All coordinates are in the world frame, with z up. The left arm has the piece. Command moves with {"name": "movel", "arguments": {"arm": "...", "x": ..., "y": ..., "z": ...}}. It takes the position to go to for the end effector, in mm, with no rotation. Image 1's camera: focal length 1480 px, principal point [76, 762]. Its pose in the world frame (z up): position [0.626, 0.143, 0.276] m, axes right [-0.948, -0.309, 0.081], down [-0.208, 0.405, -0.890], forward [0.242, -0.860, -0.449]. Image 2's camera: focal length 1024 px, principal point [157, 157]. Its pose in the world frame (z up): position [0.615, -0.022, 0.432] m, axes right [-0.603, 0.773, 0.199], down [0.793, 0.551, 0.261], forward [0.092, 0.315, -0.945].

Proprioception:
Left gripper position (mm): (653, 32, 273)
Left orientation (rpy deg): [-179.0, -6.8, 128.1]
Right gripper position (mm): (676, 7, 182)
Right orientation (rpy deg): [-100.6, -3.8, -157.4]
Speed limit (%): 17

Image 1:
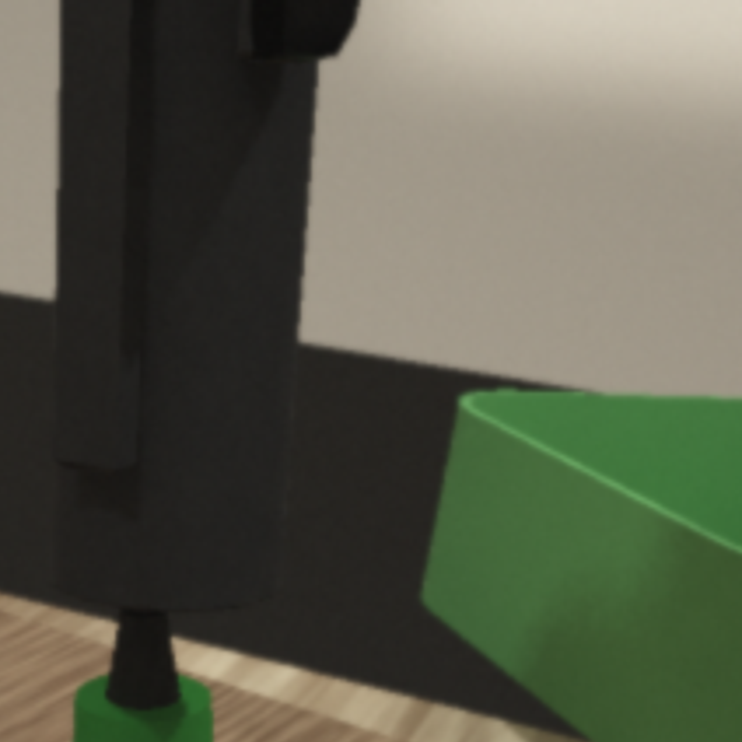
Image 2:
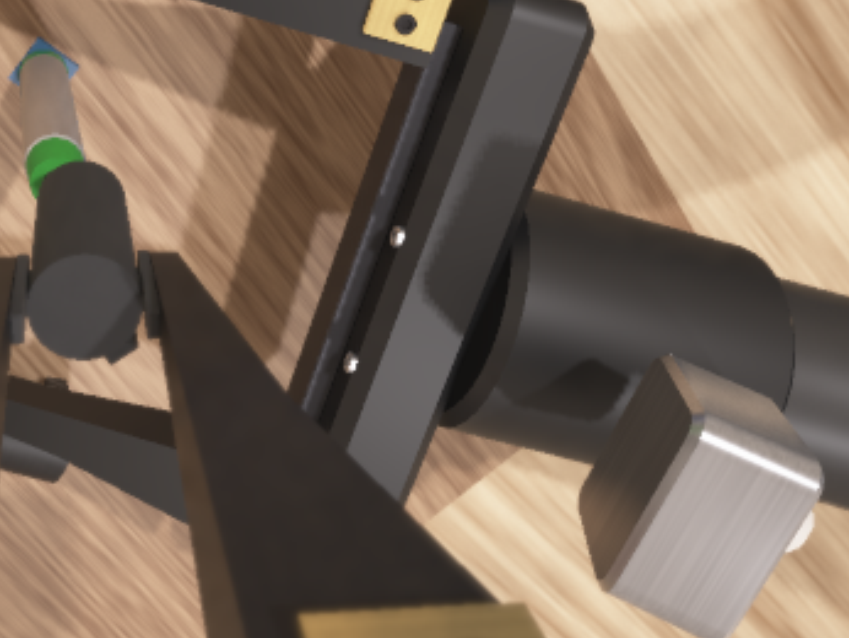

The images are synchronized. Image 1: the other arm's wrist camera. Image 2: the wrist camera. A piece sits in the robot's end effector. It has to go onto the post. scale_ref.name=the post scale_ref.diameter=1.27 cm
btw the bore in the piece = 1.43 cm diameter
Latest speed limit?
17%

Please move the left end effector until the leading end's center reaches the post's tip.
{"name": "movel", "arguments": {"arm": "left", "x": 655, "y": 29, "z": 269}}

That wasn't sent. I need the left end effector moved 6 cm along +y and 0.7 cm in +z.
{"name": "movel", "arguments": {"arm": "left", "x": 653, "y": 92, "z": 280}}
